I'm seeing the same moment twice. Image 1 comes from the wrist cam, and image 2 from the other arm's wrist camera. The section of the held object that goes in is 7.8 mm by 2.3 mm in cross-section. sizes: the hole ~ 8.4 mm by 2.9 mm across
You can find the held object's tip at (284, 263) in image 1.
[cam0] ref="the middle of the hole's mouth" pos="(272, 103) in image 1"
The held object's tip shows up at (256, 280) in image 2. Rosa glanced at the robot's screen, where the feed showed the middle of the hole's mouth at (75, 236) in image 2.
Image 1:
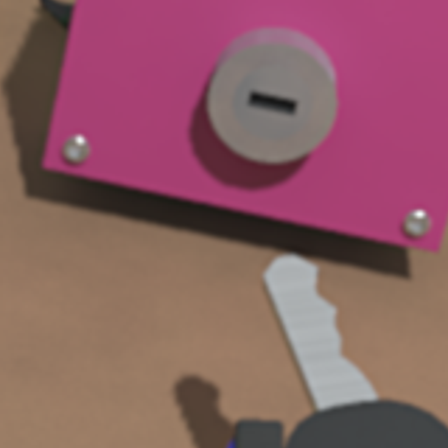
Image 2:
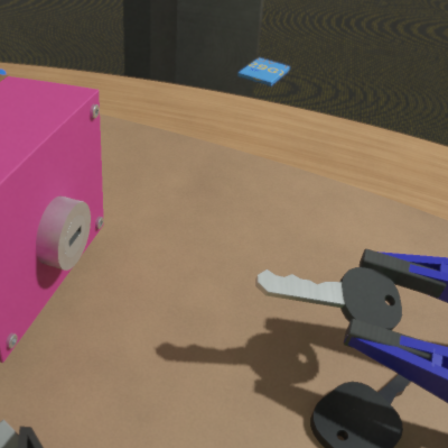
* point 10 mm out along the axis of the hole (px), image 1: (271, 126)
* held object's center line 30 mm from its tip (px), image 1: (356, 427)
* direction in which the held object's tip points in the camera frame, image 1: [-0.27, -0.47, 0.84]
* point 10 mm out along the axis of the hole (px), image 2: (103, 244)
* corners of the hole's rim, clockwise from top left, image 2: (80, 224), (81, 232), (69, 247), (68, 240)
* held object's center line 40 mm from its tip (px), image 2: (375, 300)
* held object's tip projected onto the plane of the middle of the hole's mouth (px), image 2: (78, 229)
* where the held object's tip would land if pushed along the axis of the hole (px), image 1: (287, 99)

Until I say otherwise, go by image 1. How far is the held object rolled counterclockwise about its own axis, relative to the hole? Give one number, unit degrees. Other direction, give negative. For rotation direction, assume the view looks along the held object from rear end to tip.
+10

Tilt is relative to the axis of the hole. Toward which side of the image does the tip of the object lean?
Left

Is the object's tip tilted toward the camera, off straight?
Yes.

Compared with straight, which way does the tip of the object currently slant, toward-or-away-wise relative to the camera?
Toward the camera

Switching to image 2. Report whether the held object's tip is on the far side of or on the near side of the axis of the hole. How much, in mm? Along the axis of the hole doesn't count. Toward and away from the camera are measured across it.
far side, 0.9 mm
